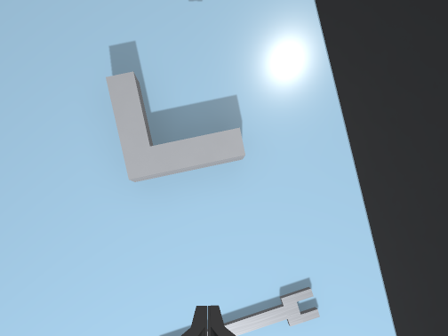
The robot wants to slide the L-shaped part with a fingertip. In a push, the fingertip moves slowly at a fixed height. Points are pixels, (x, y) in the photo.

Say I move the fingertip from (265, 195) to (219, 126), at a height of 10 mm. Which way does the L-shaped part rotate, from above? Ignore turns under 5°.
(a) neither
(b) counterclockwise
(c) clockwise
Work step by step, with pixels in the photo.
In the photo, it goes mostly up.
The center of mass is at (164, 140).
The push's line passes right of the center of mass.
Pushing up, right of the center of mass, turns it counterclockwise.
Answer: b
